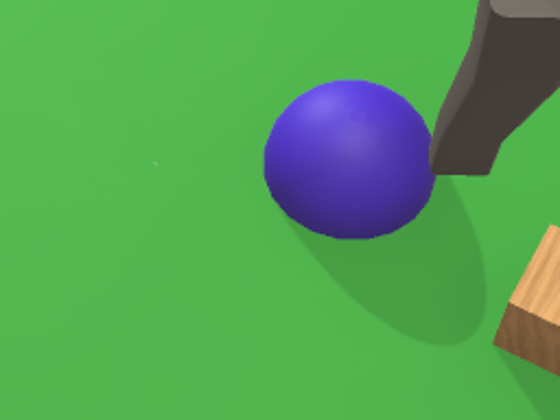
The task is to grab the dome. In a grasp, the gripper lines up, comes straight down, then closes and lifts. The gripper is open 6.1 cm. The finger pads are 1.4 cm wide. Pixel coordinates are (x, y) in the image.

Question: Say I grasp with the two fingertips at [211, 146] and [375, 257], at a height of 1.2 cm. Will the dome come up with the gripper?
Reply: No.
